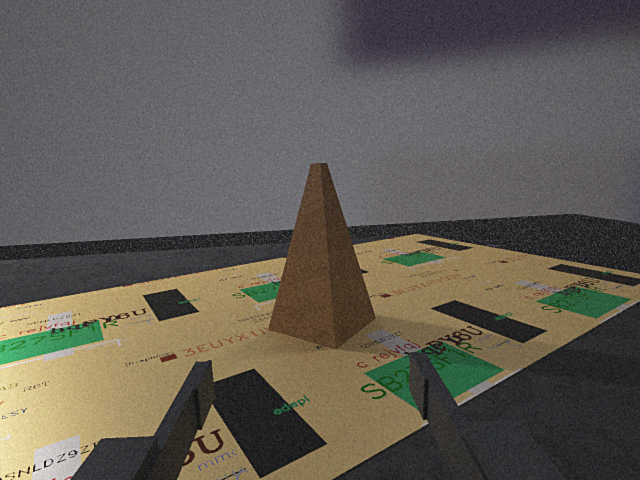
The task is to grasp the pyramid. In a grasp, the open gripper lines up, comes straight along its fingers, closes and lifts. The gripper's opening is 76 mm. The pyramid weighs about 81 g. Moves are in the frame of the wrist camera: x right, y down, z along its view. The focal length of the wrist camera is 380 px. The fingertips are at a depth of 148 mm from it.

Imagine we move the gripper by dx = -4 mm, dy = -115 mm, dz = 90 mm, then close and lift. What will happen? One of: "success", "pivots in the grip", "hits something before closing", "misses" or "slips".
misses

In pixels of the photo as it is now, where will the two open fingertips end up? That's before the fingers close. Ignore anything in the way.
[248, 141] and [369, 137]

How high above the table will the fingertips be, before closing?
127 mm

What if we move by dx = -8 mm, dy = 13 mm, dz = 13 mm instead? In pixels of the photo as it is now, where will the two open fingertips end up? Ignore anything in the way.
[204, 397] and [383, 390]

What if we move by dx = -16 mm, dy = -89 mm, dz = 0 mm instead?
[173, 147] and [369, 142]
